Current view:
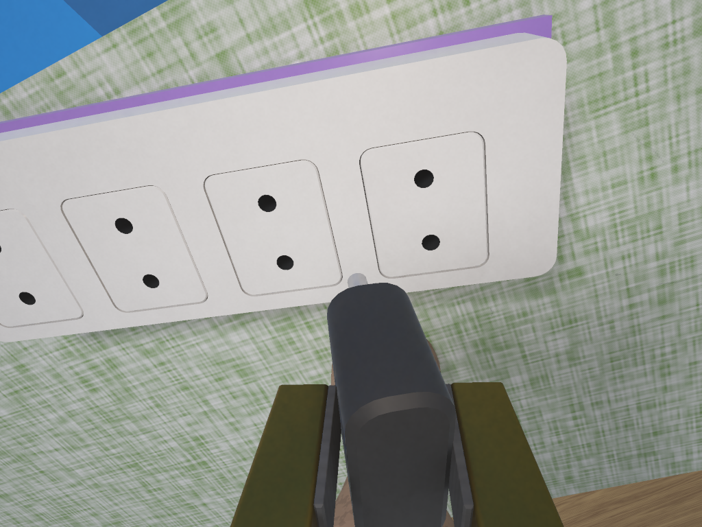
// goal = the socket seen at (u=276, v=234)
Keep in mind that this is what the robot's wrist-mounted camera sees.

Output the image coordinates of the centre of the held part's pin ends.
x=359, y=312
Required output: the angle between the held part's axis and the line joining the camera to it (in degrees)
40
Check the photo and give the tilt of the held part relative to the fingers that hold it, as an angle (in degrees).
11
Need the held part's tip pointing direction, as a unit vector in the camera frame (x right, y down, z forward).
[-0.15, -0.53, 0.84]
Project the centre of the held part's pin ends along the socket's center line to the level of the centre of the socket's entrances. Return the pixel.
x=362, y=255
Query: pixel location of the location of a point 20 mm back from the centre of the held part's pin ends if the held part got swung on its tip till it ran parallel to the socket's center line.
x=355, y=374
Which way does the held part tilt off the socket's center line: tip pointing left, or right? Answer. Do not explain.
left
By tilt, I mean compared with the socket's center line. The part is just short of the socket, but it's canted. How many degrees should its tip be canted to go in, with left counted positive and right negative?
-11°
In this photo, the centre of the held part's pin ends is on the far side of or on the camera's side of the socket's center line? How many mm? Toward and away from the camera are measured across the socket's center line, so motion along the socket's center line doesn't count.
0.4 mm to the far side
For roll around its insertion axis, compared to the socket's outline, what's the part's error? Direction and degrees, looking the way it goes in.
Clockwise 7°
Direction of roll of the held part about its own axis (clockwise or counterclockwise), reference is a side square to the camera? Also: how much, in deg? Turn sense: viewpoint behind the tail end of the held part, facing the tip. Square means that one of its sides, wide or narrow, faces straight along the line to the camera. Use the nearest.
8 deg clockwise
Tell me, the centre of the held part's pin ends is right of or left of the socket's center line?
right
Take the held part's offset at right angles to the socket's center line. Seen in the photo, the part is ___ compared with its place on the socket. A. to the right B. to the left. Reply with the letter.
A
